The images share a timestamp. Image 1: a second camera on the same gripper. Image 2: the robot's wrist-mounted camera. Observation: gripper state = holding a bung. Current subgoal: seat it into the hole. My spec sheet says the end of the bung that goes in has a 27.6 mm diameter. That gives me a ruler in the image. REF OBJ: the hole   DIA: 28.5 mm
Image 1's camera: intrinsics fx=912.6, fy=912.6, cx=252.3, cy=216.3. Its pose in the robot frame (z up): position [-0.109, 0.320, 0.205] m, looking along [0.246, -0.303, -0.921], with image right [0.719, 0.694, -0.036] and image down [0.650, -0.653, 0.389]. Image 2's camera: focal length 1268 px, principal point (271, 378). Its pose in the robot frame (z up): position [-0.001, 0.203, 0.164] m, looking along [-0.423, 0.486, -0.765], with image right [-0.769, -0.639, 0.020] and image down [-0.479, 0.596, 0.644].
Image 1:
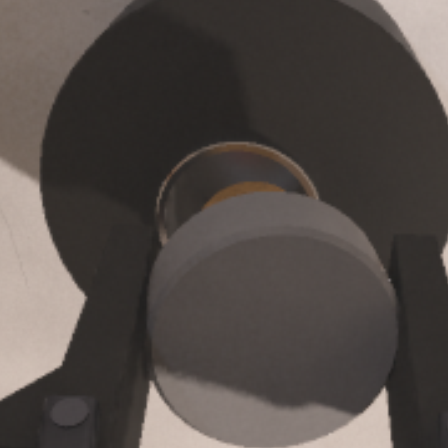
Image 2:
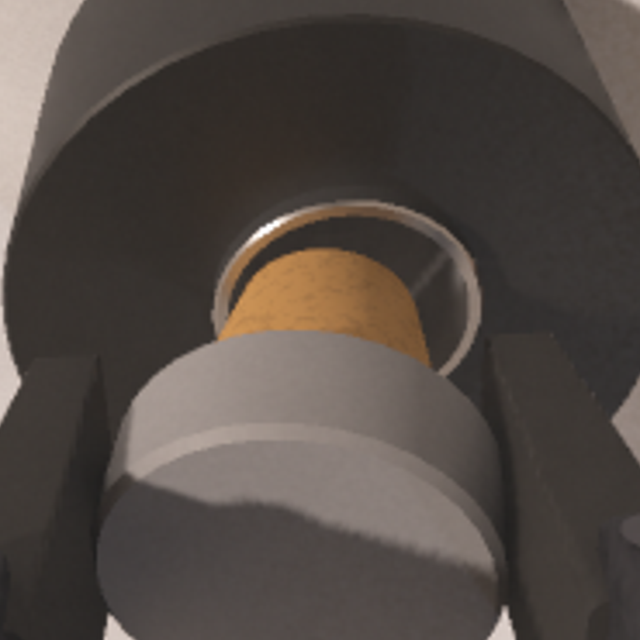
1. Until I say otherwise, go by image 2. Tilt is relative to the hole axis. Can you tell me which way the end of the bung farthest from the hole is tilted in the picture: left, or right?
Left

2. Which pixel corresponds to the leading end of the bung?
(327, 324)

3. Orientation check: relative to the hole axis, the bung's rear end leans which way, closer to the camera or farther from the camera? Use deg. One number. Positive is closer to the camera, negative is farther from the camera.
1

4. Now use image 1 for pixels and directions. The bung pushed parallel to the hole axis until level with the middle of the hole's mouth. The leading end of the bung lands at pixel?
(251, 227)

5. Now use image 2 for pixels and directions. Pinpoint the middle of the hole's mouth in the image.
(348, 317)

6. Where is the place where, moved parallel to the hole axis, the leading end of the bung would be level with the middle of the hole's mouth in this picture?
(326, 311)

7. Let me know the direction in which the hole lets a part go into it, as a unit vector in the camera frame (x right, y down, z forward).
[-0.02, -0.64, 0.76]

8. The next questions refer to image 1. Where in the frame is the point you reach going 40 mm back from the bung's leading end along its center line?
(275, 346)

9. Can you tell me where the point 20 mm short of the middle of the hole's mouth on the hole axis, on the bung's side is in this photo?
(232, 268)

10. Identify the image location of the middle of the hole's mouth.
(238, 221)

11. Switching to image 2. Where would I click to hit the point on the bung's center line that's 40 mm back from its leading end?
(294, 586)

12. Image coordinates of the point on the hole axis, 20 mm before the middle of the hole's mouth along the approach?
(360, 432)

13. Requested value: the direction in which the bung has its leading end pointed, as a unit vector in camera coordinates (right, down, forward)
[0.11, -0.63, 0.76]

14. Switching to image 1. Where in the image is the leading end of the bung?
(251, 233)

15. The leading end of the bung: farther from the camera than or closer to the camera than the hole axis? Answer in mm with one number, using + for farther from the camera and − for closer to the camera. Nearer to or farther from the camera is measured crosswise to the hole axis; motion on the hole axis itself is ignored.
0.9

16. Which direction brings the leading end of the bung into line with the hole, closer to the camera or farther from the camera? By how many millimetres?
closer, 0.9 mm
